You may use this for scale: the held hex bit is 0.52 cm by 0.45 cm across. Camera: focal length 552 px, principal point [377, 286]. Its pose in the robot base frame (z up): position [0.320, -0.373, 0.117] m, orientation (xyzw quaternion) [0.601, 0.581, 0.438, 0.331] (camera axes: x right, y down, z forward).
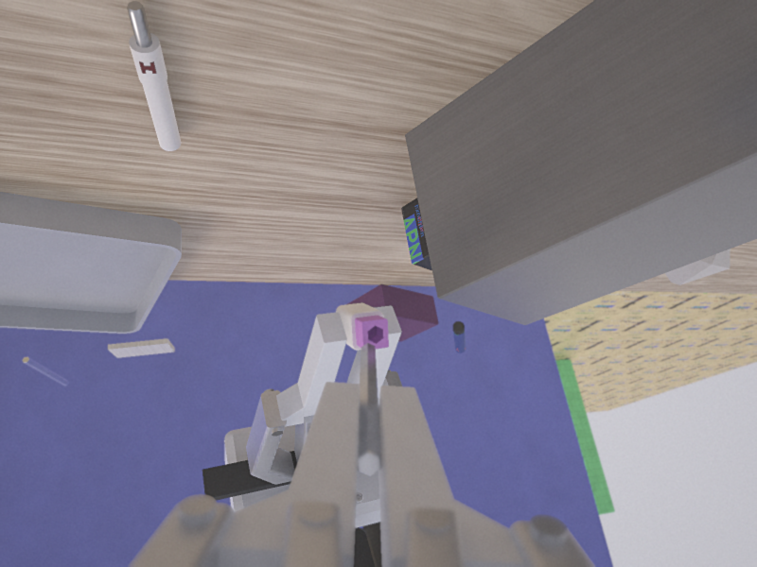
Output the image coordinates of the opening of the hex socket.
[375, 334]
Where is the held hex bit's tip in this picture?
[368, 350]
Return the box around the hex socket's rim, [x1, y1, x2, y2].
[367, 326, 383, 343]
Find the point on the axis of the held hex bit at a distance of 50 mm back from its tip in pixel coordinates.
[368, 416]
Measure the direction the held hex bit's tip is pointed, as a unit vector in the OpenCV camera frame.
[-0.02, -0.18, 0.98]
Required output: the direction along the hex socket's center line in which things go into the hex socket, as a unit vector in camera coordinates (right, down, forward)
[-0.35, -0.12, 0.93]
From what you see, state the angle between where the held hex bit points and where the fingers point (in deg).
0°
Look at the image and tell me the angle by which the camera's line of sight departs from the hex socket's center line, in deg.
24°
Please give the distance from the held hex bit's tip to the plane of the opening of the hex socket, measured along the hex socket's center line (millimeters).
1.9 mm
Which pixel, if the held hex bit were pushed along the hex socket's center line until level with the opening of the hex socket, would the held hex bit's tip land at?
[366, 349]
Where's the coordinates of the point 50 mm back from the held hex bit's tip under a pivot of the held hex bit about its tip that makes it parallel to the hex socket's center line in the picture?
[442, 401]
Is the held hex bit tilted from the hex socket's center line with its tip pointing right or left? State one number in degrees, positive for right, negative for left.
+19
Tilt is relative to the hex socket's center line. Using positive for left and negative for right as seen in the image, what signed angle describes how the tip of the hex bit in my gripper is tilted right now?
-19°
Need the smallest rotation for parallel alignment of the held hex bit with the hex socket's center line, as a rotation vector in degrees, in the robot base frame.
[-11, -1, -16]
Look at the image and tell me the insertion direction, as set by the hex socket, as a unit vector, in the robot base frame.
[0.82, -0.23, -0.53]
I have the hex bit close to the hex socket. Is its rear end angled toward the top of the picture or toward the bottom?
Bottom
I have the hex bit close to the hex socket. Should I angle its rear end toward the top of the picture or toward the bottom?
Top
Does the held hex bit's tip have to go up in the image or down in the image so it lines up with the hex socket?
Up
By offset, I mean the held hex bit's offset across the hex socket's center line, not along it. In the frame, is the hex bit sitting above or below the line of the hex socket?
Below
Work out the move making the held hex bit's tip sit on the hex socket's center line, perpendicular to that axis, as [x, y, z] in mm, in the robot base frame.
[-1.5, 3.4, -3.8]
